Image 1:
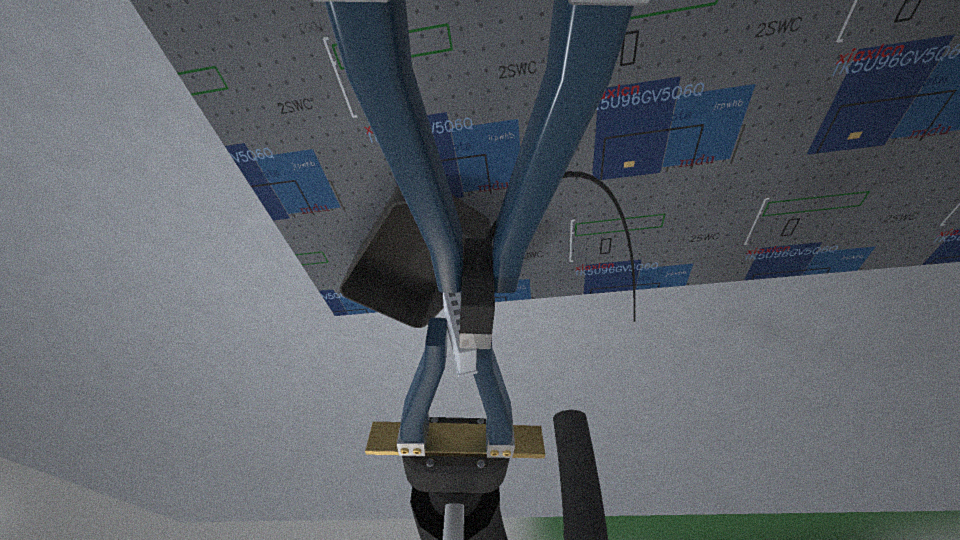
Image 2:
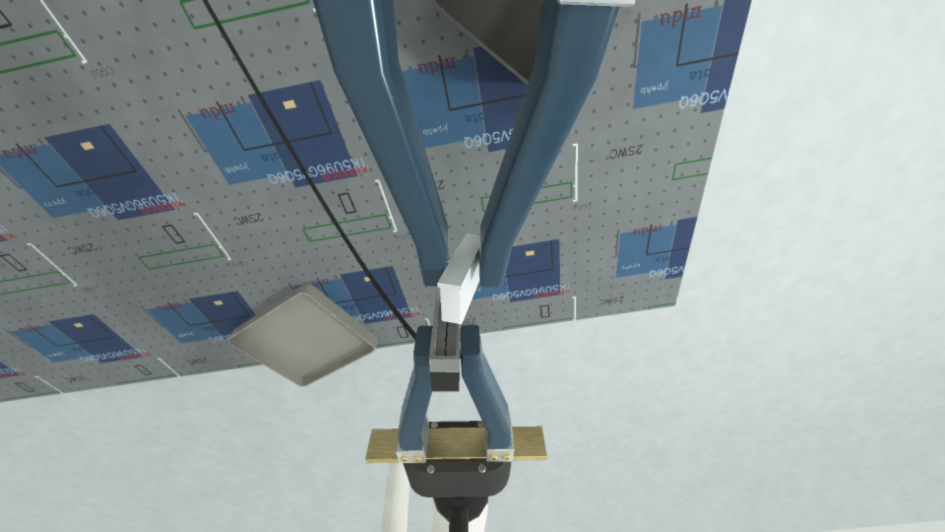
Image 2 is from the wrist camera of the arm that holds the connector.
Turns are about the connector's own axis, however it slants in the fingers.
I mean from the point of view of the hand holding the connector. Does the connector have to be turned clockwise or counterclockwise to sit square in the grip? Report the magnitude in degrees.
counterclockwise, 15°
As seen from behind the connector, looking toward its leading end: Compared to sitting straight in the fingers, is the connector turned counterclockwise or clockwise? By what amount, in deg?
clockwise, 15°
